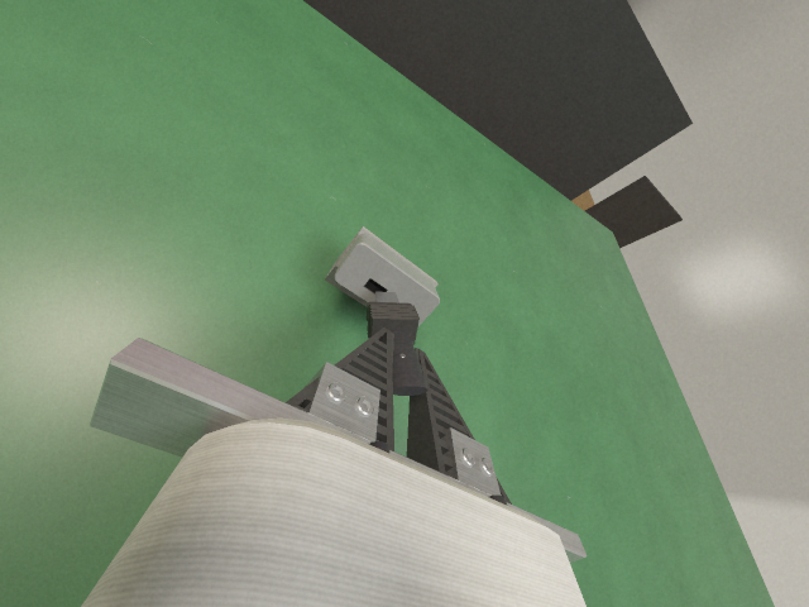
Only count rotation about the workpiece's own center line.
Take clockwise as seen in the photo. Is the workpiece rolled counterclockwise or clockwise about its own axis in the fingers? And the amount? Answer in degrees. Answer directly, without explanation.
31° counterclockwise
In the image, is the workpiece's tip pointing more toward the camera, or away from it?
Away
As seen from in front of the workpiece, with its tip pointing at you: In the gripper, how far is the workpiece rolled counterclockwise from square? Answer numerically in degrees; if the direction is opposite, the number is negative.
-31
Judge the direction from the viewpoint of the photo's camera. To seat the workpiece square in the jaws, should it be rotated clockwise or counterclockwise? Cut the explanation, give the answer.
Clockwise
